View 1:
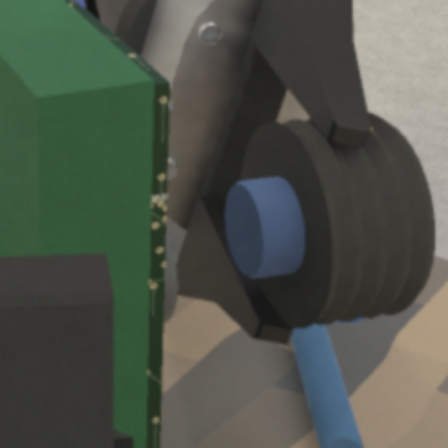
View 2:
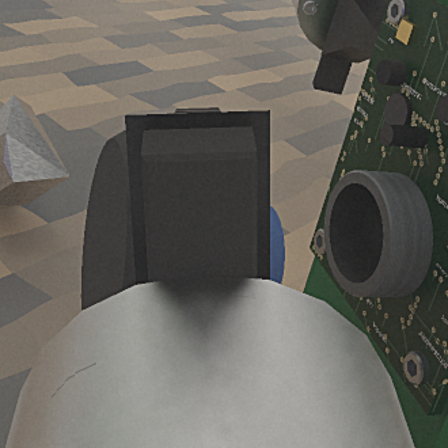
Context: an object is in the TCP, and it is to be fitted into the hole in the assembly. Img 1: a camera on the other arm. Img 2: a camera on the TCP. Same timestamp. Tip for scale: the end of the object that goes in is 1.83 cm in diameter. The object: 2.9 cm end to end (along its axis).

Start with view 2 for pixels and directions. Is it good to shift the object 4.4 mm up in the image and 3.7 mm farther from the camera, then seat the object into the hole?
Not yet. Tilt the object's back end 4° closer to the camera, pivoting on its tip. Then make that move, and slide it straight in.
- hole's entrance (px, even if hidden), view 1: [151, 257]
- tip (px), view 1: [243, 230]
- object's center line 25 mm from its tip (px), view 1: [364, 214]
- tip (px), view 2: [264, 254]
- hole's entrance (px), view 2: [354, 232]
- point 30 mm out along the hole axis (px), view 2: [210, 227]
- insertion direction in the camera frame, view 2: [0.93, 0.12, 0.36]
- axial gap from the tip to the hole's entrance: 21.1 mm
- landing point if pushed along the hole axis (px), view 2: [366, 256]
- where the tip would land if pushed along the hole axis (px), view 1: [139, 249]
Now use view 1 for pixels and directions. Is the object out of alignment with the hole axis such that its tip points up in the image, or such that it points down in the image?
up
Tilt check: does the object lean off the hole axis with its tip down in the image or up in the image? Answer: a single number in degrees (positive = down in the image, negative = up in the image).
-3
